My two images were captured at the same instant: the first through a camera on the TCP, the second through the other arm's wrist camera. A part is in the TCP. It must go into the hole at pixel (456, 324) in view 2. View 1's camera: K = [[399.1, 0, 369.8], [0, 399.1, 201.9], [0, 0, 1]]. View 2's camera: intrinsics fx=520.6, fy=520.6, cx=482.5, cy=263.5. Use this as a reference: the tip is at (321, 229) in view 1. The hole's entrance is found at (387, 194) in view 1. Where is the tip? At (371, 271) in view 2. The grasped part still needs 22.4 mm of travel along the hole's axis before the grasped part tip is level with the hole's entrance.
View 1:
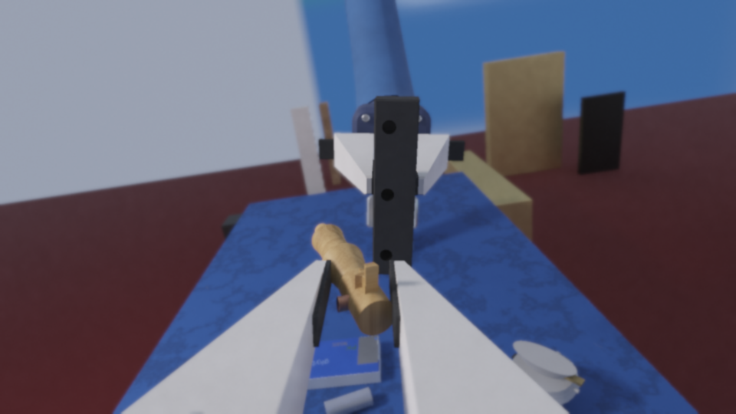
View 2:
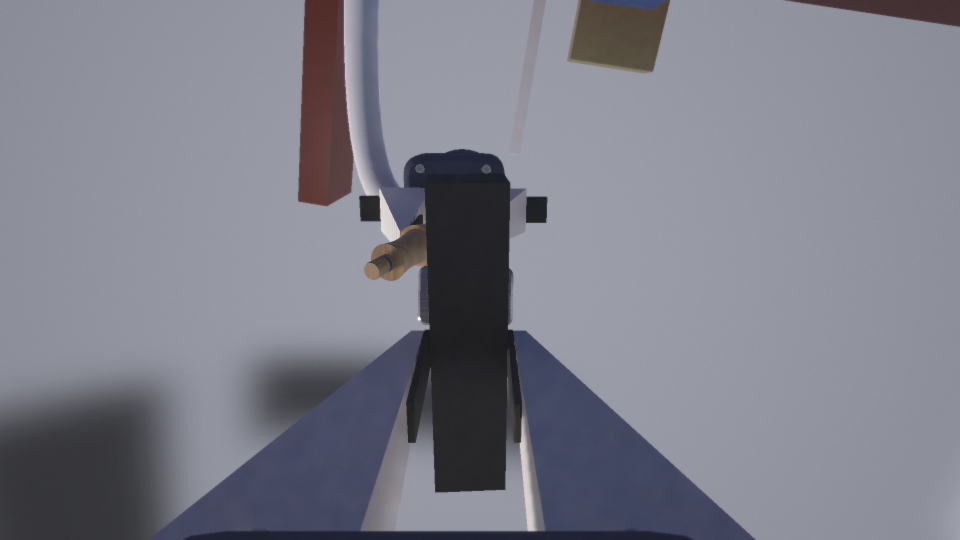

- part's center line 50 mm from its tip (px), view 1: (363, 295)
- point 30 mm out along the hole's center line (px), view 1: (384, 220)
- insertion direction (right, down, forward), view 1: [0.08, -0.34, 0.94]
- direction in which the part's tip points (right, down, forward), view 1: [-0.35, -0.34, 0.87]
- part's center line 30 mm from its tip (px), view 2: (418, 245)
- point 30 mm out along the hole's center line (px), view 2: (455, 287)
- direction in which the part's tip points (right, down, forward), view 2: [-0.38, 0.30, -0.87]
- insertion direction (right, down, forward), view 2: [0.06, 0.30, -0.95]
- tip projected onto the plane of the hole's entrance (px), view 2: (359, 297)
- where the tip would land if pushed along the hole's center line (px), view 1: (331, 210)

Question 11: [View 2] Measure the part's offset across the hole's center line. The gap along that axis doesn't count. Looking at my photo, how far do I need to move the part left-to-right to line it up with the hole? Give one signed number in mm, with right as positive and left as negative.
+27.1 mm

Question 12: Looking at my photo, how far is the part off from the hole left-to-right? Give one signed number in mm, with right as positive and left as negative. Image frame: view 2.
-27.1 mm

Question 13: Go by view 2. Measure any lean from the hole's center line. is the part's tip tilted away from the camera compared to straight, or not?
yes

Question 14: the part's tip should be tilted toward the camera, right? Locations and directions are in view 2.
yes

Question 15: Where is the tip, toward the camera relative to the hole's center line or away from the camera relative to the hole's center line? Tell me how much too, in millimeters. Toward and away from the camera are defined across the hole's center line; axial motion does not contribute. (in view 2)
toward, 2.6 mm

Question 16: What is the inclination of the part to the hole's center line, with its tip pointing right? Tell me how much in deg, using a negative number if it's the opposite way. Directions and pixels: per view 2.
-25

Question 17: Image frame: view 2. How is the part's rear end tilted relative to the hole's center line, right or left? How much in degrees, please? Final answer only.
right, 25°
